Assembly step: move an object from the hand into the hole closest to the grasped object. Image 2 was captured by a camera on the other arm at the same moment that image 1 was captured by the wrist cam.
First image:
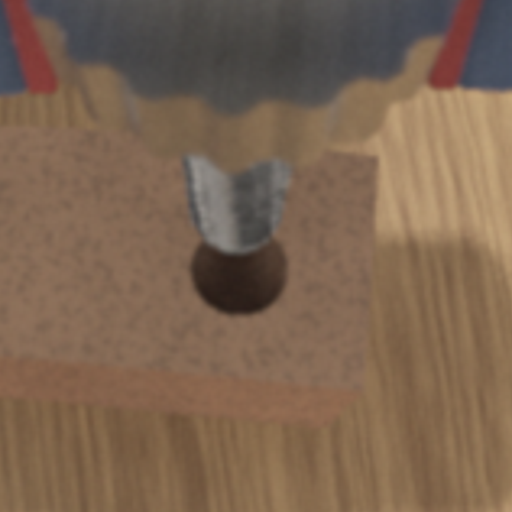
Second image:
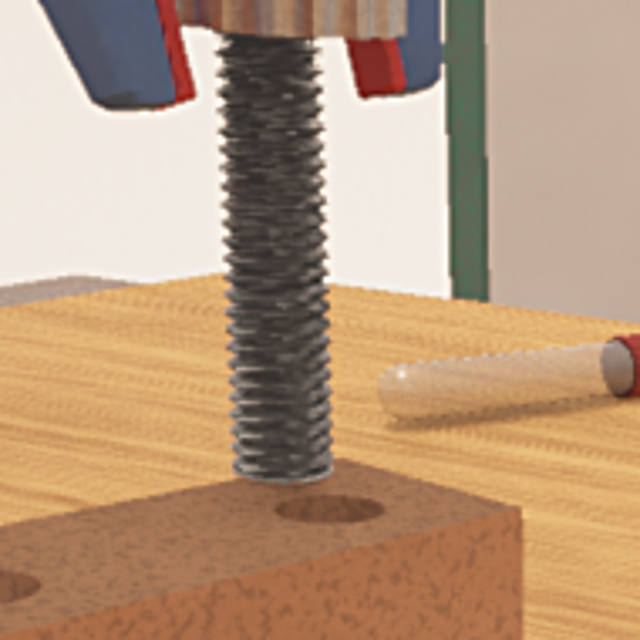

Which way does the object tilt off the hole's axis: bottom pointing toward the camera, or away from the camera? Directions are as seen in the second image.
away
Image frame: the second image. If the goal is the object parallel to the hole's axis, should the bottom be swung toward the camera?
yes
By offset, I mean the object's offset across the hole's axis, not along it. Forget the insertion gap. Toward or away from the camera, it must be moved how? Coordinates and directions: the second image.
Toward the camera
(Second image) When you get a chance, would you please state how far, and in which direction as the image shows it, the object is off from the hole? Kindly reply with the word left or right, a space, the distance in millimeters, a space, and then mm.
left 5.1 mm
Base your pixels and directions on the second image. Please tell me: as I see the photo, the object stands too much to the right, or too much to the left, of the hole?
Too much to the left
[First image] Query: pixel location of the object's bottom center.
[236, 209]
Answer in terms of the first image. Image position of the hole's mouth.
[239, 269]
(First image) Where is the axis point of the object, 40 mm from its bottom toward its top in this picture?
[240, 51]
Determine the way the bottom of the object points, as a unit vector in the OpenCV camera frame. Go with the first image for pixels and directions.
[-0.01, 0.04, 1.00]
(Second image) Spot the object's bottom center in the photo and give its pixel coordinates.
[283, 473]
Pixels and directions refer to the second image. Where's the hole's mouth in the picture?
[330, 509]
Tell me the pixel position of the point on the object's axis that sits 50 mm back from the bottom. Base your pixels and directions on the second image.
[267, 10]
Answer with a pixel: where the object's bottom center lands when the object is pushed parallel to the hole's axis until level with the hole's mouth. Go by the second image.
[285, 499]
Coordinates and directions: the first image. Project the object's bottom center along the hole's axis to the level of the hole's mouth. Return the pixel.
[235, 218]
